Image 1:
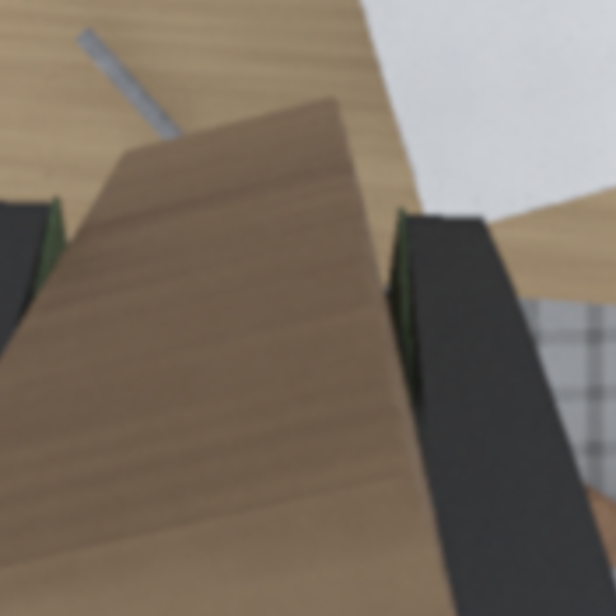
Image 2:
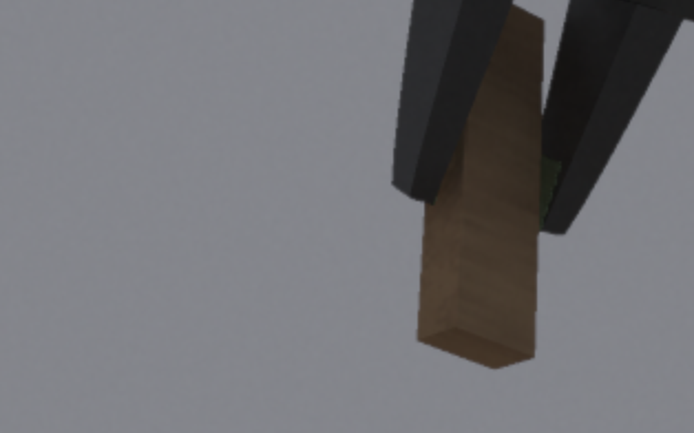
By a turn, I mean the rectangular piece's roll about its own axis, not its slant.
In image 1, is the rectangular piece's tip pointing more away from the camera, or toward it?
Away
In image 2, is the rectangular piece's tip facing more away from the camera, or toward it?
Toward
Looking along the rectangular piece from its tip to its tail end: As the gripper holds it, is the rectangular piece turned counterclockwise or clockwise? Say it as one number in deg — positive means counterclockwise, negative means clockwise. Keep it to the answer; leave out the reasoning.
-17
